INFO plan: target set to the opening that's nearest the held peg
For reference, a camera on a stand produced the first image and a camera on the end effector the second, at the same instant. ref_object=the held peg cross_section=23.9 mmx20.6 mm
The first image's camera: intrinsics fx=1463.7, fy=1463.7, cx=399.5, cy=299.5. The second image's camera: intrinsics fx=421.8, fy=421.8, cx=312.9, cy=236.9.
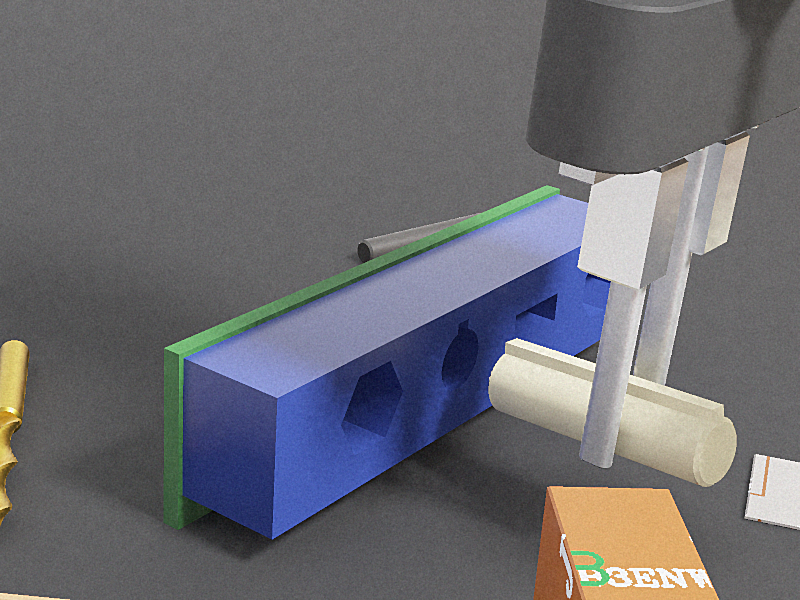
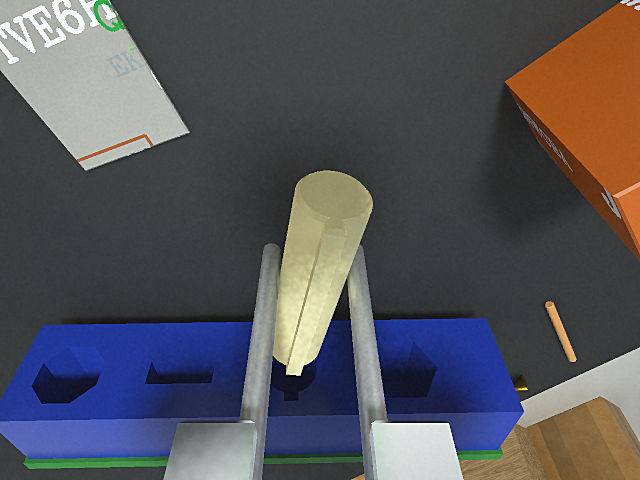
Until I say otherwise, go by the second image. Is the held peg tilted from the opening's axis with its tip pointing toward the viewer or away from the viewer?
Away

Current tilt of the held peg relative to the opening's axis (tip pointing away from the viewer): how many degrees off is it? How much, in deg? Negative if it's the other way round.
+7

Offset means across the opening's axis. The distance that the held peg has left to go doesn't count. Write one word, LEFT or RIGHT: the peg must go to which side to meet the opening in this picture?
LEFT

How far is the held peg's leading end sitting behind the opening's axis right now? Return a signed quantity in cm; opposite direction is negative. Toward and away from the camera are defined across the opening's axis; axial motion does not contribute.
-0.03

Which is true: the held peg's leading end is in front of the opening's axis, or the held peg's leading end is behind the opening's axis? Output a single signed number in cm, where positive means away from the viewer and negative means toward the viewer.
-0.03

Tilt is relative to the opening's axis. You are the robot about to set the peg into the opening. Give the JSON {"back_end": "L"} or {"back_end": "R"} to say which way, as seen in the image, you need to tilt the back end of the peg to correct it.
{"back_end": "L"}

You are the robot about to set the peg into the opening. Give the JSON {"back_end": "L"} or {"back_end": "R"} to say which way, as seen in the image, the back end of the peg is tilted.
{"back_end": "R"}
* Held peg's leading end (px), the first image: [507, 379]
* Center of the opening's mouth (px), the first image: [460, 359]
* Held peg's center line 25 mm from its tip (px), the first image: [568, 400]
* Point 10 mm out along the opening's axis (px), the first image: [485, 369]
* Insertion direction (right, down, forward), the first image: [-0.80, -0.29, 0.53]
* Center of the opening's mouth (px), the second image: [291, 369]
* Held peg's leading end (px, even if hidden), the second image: [294, 343]
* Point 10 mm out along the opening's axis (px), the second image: [290, 356]
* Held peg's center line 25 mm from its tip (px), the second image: [303, 308]
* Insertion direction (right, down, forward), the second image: [0.00, 0.75, 0.66]
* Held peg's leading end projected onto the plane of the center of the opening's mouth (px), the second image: [295, 370]
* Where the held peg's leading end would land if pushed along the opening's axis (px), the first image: [457, 360]
